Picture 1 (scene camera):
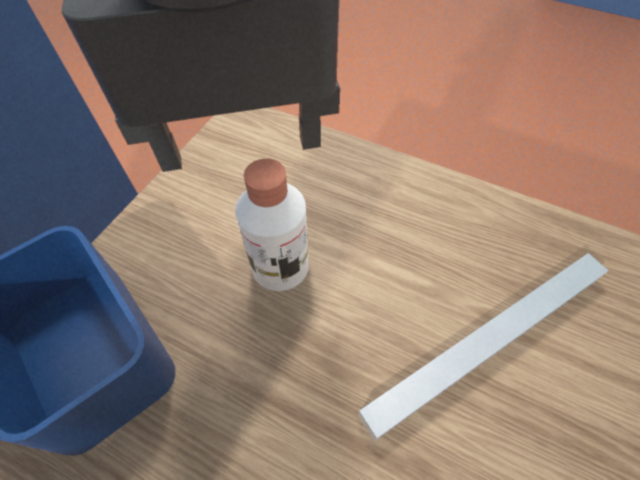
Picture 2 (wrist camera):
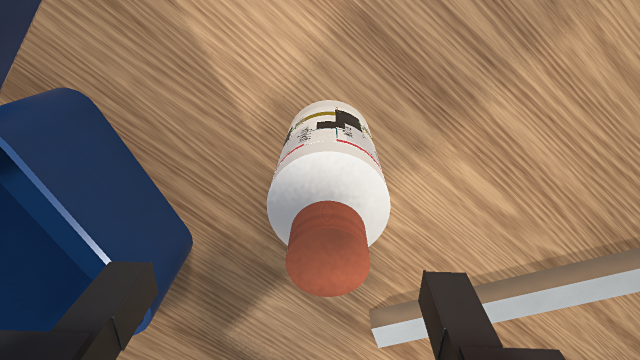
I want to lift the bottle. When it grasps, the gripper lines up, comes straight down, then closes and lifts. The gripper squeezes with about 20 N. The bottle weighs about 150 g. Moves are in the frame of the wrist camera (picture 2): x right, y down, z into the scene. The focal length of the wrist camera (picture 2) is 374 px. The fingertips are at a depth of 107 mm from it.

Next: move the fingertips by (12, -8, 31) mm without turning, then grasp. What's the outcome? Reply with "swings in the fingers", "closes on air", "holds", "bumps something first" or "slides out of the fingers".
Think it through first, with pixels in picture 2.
Open fingertips: (223, 233) and (429, 240)
Their height above the table: 105 mm
Way in: clear.
The fingers overlap it by 16 mm from their tips.
Width at the pads: 27 mm
Once gripped, the pads press on it head-on.
Weight: about 150 g
Center of mass: (328, 175), 1 mm horizontally from the middle of where it's gripped
The pads can hold that.
Answer: holds
